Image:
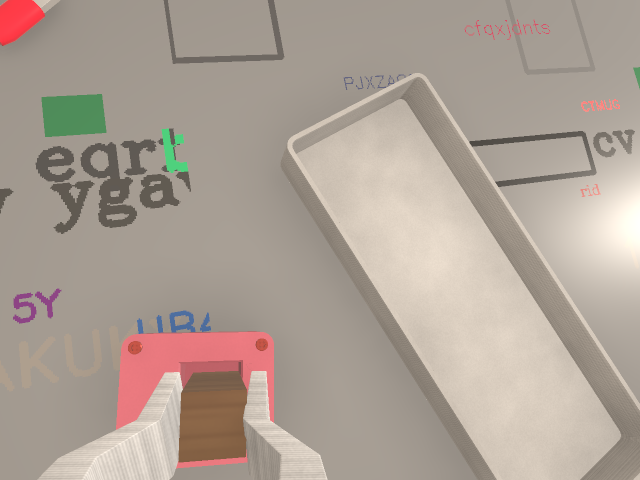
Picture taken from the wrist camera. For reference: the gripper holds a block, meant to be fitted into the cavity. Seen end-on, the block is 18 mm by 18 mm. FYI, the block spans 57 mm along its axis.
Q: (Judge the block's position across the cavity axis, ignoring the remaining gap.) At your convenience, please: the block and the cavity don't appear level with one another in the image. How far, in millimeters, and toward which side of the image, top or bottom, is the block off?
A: Toward the top, 1 mm
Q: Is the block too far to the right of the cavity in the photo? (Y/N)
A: Y
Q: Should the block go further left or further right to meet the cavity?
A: left
